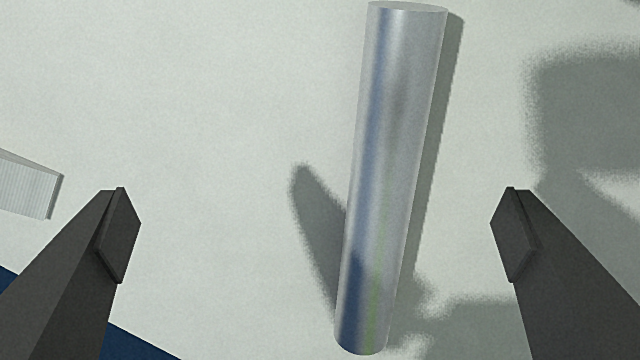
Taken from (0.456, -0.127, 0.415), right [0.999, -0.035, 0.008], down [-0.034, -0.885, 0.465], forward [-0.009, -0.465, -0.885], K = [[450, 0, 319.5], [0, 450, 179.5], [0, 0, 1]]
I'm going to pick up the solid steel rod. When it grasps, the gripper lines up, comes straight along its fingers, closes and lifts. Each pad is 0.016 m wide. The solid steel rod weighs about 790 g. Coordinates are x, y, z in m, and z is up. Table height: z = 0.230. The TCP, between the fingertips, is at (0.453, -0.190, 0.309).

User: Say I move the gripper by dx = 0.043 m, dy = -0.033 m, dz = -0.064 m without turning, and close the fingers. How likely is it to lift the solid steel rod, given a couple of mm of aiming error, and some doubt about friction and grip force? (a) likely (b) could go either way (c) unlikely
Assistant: b

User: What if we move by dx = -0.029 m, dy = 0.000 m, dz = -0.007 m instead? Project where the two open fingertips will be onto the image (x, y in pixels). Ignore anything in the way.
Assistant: (39, 196) and (386, 196)
